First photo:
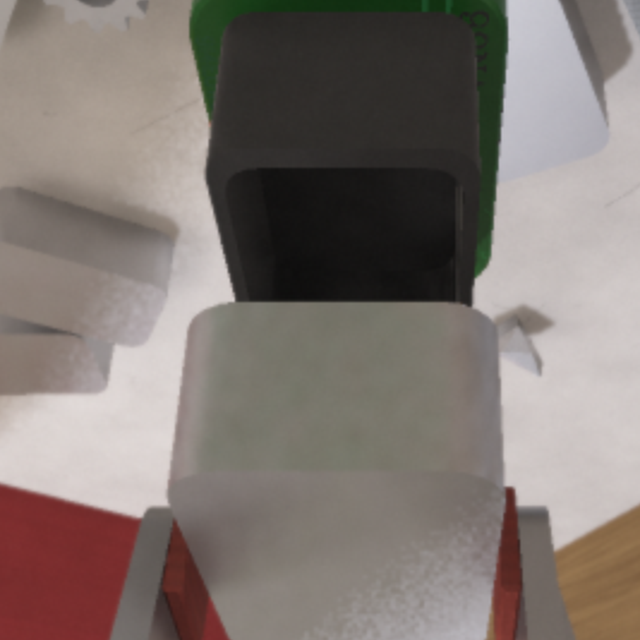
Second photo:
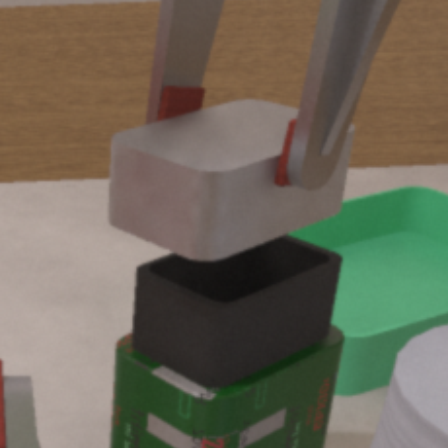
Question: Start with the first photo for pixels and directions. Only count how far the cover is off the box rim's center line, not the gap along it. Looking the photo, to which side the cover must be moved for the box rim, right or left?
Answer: Left

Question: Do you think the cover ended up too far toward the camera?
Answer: No

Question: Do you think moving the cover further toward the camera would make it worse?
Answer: No
